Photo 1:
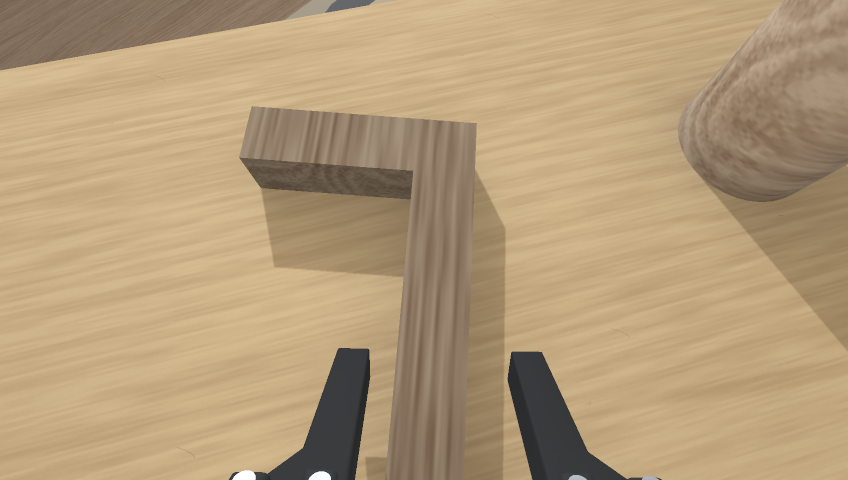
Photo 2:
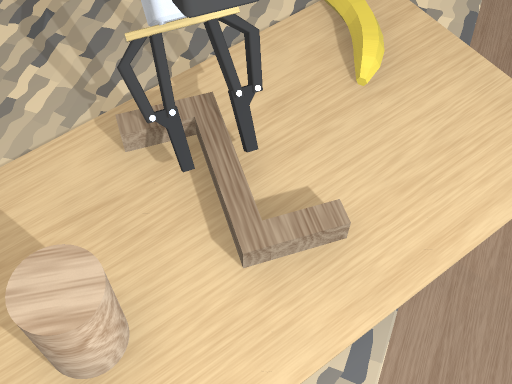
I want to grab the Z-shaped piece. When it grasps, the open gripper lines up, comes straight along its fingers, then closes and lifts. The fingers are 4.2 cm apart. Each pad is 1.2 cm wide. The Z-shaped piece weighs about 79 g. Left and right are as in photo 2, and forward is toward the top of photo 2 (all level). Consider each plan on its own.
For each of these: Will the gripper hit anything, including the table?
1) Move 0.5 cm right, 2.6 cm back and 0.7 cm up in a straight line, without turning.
No.
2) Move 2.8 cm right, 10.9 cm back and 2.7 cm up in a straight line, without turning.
No.
